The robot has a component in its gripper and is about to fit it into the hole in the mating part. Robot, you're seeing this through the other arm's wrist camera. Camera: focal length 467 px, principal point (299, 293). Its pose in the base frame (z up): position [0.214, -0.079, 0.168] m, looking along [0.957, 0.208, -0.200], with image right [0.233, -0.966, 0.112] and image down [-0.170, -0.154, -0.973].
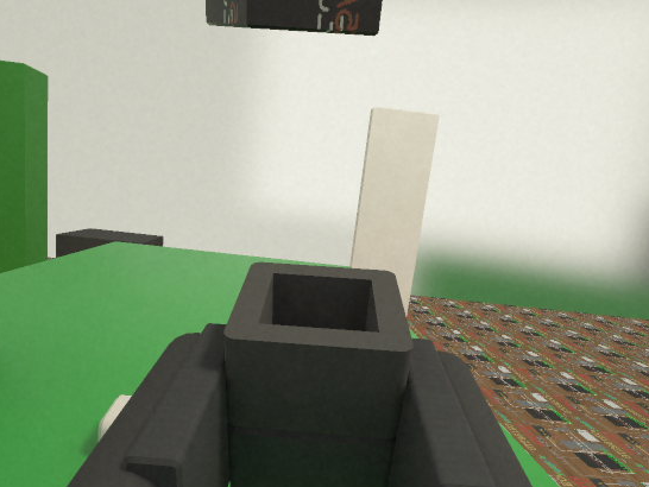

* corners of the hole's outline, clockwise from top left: (273, 273), (371, 279), (379, 332), (258, 323)
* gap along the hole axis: 39 mm
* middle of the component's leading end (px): (287, 30)

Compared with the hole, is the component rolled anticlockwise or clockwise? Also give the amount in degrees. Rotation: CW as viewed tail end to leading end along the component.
anticlockwise, 29 degrees

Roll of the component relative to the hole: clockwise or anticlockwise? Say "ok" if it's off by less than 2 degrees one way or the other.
anticlockwise

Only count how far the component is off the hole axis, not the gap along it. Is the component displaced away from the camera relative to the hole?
Yes

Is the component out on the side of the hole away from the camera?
Yes
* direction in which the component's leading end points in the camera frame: [-0.06, 0.87, 0.49]
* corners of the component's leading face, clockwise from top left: (206, 25), (316, 32), (378, 36), (246, 27)
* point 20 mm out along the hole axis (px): (329, 178)

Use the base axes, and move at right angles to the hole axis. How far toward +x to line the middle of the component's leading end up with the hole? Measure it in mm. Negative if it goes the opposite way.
-1

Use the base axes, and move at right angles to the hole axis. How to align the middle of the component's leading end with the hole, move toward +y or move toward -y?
-y

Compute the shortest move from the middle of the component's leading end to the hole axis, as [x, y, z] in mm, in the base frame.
[-0.5, -7.0, -0.2]
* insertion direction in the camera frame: [-0.04, 0.89, 0.46]

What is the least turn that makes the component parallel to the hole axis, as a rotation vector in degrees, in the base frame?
[-1, 2, 0]

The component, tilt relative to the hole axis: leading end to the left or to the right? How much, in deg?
left, 1 degree
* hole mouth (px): (320, 299)
